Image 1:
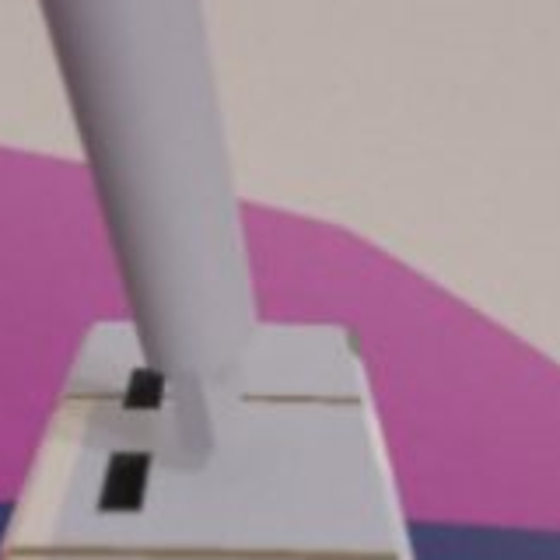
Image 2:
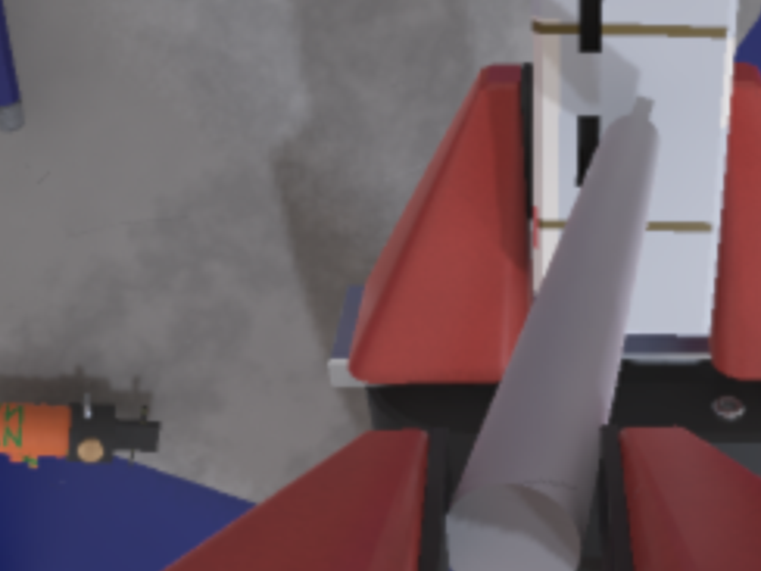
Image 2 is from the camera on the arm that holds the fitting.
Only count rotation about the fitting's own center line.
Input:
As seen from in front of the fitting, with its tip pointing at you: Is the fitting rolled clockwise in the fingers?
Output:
No

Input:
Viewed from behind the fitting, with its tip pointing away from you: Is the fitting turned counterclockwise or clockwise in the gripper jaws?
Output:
Clockwise

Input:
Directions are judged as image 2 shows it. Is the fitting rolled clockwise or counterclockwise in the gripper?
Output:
Clockwise
